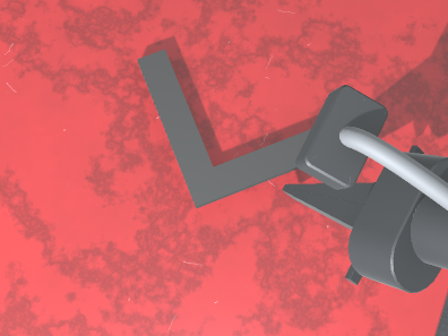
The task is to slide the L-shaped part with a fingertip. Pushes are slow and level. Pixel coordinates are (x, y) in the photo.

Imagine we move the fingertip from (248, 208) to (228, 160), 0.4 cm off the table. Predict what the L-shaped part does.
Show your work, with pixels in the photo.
In the photo, it goes mostly up.
The center of mass is at (221, 141).
The push's line passes through the center of mass.
Pushing up, through the center of mass, slides it with almost no turn.
Answer: It slides along with almost no turn.
